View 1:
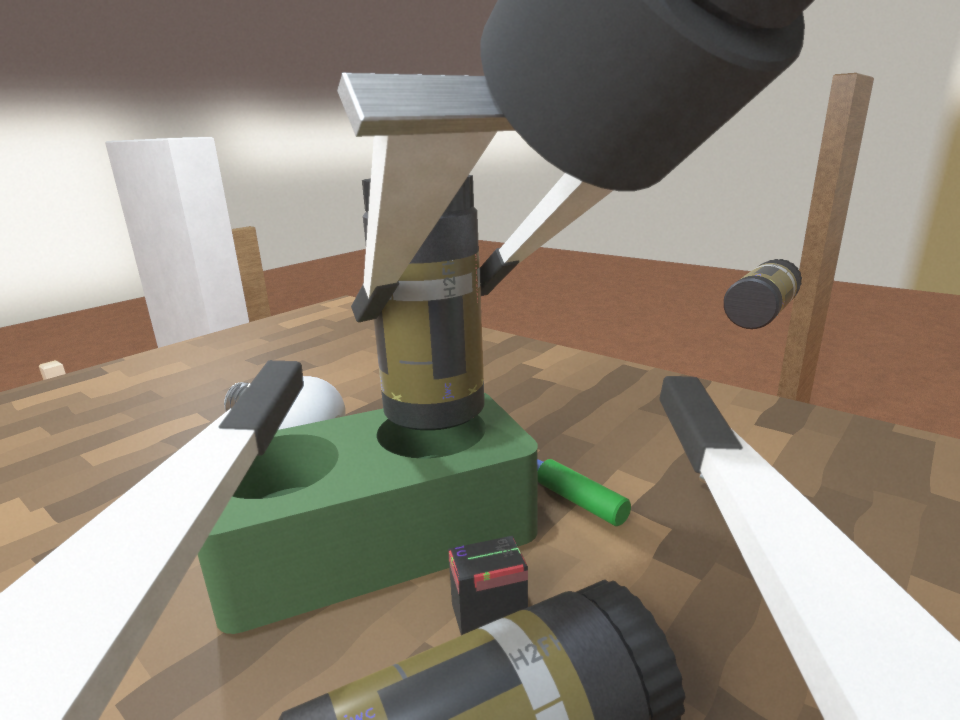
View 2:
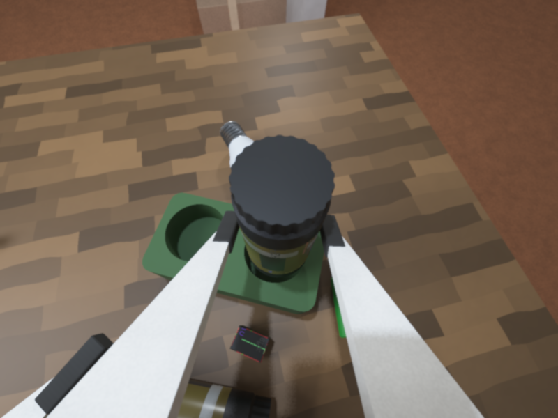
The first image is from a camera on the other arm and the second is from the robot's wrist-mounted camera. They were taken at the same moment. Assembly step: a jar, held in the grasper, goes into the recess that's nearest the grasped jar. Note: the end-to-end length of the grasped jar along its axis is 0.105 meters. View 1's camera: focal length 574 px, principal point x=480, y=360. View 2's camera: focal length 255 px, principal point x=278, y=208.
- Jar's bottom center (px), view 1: x=434, y=408
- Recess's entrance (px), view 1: x=431, y=429
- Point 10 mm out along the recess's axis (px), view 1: x=430, y=410
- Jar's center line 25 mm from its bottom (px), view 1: x=431, y=359
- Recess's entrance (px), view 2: x=275, y=250
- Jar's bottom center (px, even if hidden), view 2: x=278, y=247
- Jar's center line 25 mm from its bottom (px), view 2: x=278, y=237
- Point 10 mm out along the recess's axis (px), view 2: x=275, y=247
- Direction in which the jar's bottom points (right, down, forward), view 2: [-0.02, 0.43, 0.90]
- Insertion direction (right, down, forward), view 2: [-0.01, 0.42, 0.91]
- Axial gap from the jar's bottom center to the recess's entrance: 10.4 mm
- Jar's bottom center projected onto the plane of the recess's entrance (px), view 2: x=278, y=251
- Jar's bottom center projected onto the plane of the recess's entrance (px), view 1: x=435, y=428
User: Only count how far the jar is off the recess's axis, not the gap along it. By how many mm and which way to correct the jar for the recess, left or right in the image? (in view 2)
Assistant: 2.4 mm left
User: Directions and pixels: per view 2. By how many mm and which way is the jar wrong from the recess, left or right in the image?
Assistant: 2.4 mm right
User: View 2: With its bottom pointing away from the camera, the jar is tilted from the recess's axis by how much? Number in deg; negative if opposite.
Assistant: -0.7
